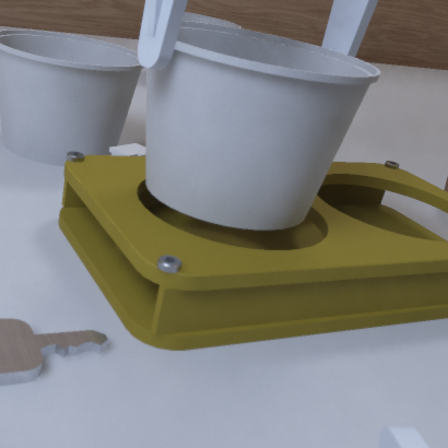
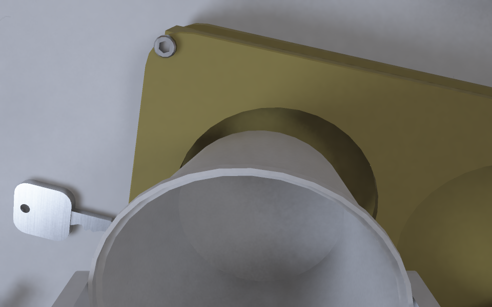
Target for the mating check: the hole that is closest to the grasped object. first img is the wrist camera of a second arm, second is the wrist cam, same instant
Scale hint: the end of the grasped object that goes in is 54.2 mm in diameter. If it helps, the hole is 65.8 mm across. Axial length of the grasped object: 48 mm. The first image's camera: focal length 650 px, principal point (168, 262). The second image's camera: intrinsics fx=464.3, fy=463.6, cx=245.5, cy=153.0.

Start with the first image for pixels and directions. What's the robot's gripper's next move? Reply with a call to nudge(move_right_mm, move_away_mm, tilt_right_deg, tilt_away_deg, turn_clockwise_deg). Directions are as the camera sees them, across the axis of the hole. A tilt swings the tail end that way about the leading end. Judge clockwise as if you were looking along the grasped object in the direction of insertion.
nudge(3.0, 3.2, 0, 0, 0)
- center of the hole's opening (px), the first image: (232, 206)
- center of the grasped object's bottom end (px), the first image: (226, 194)
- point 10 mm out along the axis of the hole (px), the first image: (239, 178)
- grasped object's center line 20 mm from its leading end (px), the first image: (239, 136)
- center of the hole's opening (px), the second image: (274, 204)
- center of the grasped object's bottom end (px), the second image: (260, 211)
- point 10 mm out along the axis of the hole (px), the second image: (273, 220)
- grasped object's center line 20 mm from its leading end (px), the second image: (255, 245)
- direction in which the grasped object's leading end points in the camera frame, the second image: [0.10, -0.37, 0.93]
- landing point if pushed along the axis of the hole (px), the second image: (261, 204)
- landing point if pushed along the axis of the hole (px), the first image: (223, 207)
